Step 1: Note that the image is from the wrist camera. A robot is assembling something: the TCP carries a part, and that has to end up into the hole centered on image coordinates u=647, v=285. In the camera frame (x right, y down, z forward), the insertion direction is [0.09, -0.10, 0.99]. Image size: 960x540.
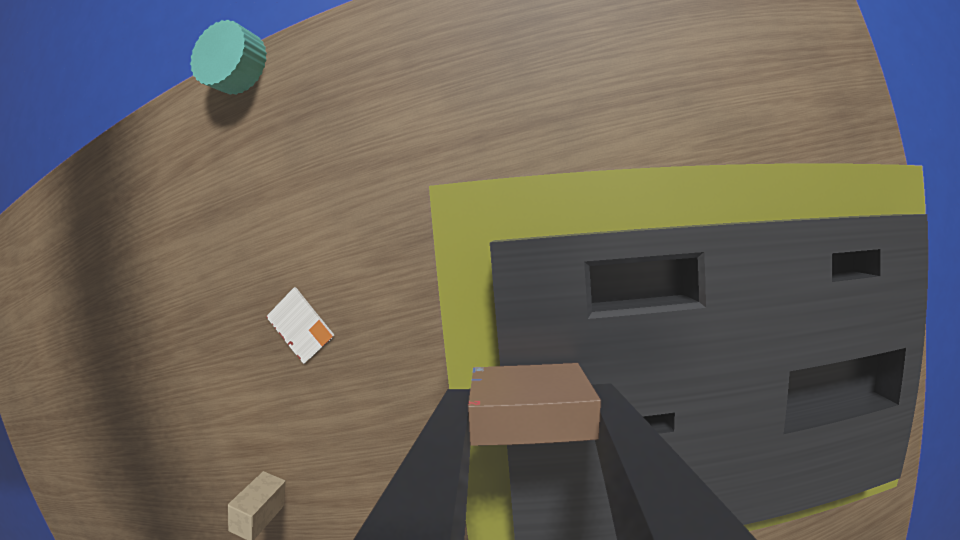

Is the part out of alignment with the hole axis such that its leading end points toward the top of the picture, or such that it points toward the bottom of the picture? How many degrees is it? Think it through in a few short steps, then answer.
Leading end at [526, 381]
20 mm back along its center line: [534, 419]
If it were straight, that would be at [525, 419]
The difference has a component of 0.1 px toward the bottom of the picture
At about 5.28 px/mm, that's 0.1 / 5.28 = 0.0 mm
Its rear end leans asin(0.0 / 20) = 0° that way
Final answer: 0°

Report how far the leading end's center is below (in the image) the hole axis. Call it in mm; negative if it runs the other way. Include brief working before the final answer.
Leading end at [526, 381], hole at [647, 285]
Gap along the axis ≈ 3.4 mm
Pushed straight in, it lands at [526, 376]
Its miss has a component of 92.7 px toward the bottom of the picture
Scale that way ≈ 4.55 px/mm
Offset = 92.7 / 4.55 = 20.4 mm
Final answer: 20.4

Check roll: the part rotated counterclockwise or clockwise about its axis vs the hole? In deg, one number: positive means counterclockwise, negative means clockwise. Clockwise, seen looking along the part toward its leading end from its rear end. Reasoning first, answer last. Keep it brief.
Across its leading end, its midline runs from [473, 383] to [577, 379]
Matched to the hole, that would run from [474, 386] to [577, 376]
So it's rolled about 3° clockwise
Final answer: -3
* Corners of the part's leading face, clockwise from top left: [473, 367], [577, 362], [577, 395], [474, 399]
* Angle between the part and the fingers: 11°
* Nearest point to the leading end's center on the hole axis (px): [651, 287]
